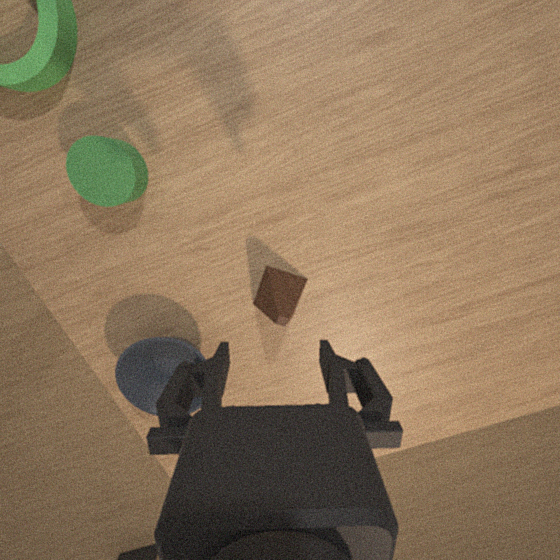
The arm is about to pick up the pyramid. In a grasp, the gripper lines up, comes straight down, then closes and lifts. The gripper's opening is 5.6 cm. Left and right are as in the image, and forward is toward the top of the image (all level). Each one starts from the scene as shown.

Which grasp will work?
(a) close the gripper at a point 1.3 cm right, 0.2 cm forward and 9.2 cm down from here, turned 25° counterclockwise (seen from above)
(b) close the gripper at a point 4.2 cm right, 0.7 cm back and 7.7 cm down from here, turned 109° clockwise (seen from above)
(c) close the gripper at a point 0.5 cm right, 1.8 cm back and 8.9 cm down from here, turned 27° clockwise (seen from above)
(c)

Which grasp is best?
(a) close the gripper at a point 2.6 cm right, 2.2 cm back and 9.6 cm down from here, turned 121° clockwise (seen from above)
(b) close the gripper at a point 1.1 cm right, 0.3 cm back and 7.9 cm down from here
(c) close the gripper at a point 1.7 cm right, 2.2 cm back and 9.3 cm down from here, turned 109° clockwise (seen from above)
(c)

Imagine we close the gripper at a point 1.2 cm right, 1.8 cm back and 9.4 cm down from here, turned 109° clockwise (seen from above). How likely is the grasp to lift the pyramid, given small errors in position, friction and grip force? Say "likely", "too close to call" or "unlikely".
likely

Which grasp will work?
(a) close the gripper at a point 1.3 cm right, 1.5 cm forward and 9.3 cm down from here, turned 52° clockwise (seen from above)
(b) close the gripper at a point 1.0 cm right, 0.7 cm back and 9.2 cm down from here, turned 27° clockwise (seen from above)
(b)

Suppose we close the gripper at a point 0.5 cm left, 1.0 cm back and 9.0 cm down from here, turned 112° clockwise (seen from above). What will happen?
It's held firmly, and lifts cleanly.

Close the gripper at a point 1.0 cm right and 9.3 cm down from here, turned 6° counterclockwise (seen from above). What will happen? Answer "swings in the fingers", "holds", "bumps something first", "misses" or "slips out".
slips out
